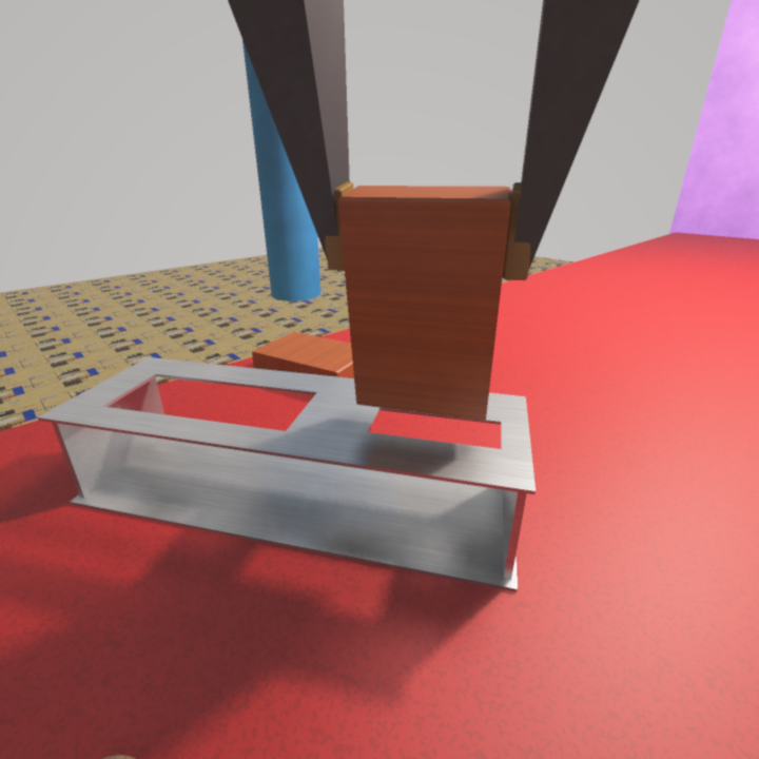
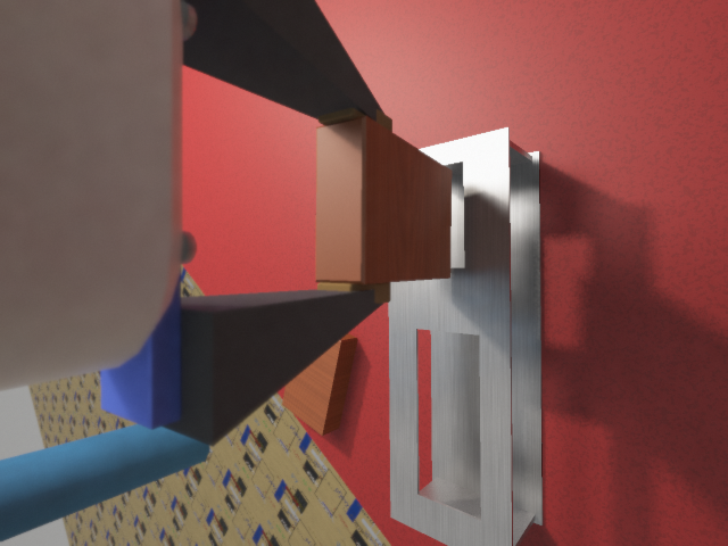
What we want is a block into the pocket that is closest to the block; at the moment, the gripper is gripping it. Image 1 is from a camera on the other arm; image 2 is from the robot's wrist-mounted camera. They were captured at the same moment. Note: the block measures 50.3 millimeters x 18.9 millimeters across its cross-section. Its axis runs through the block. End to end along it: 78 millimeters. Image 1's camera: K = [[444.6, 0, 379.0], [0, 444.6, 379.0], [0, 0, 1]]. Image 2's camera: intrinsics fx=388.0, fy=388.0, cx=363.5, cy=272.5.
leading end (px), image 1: (423, 399)
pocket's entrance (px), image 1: (435, 426)
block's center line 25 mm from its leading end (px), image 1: (424, 345)
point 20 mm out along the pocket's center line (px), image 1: (438, 382)
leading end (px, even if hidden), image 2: (432, 225)
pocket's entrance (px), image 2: (444, 216)
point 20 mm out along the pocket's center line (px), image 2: (424, 212)
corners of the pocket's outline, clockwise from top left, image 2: (426, 168), (463, 160), (464, 267), (427, 268)
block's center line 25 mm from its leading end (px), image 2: (410, 220)
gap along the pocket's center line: 12 mm
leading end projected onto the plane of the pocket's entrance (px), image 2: (444, 227)
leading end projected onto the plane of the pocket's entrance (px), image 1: (422, 424)

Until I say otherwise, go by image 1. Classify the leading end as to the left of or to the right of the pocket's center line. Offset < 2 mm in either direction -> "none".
left

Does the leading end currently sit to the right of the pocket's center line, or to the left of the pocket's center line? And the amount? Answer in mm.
5 mm left

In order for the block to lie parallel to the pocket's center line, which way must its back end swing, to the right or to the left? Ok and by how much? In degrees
1 degree right

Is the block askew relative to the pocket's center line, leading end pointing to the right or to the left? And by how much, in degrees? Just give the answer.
1 degree right

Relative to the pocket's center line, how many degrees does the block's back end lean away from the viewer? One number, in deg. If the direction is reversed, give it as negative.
-8

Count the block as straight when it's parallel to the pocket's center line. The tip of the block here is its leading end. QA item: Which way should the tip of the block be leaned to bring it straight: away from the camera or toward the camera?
The tip should be leaned 8° toward the camera.

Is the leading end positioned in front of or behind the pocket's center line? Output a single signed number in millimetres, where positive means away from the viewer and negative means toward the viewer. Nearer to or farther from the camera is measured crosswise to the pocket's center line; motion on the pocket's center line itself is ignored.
+1

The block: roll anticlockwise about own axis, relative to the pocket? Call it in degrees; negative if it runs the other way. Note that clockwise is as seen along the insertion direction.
-1

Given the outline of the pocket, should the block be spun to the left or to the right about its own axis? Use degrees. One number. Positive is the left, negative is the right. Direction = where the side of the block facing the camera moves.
-1

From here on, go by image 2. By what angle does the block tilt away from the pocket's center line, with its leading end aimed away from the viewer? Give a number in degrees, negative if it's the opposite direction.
+8

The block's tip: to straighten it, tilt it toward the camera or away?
Toward, by 8°.
